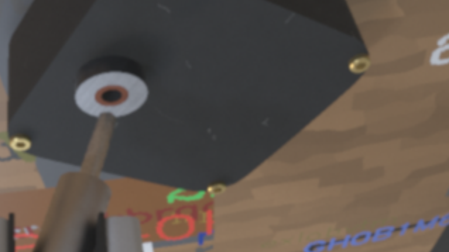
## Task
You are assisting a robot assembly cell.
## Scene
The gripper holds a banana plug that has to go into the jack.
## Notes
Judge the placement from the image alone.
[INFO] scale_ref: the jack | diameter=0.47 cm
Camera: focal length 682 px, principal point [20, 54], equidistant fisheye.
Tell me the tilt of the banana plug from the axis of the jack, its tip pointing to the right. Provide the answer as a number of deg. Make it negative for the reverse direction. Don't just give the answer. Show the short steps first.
Tip at [108, 115]
30 mm back along its center line: [67, 240]
If it were straight, that would be at [120, 246]
The difference has a component of 52.8 px to the left
At about 5.44 px/mm, that's 52.8 / 5.44 = 9.7 mm
Its tail end leans asin(9.7 / 30) = 19° that way, so its tip points to the right
Answer: 19
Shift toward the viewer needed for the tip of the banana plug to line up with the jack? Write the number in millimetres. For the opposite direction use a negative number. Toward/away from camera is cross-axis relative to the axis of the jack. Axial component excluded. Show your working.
Tip at [108, 115], jack at [111, 95]
Gap along the axis ≈ 7.6 mm
Pushed straight in, it lands at [105, 87]
Its miss has a component of 8.6 px toward the viewer
Scale that way ≈ 2.85 px/mm
Offset = 8.6 / 2.85 = 3.0 mm
Answer: -3.0
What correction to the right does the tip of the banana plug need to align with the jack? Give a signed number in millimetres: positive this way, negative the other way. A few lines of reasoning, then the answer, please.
Tip at [108, 115], jack at [111, 95]
Gap along the axis ≈ 7.6 mm
Pushed straight in, it lands at [105, 87]
Its miss has a component of 5.0 px to the left
Scale that way ≈ 4.6 px/mm
Offset = 5.0 / 4.6 = 1.1 mm
Answer: 1.1
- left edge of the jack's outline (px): [100, 96]
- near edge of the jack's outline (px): [110, 89]
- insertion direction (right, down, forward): [0.00, -0.74, 0.67]
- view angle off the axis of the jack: 52 degrees
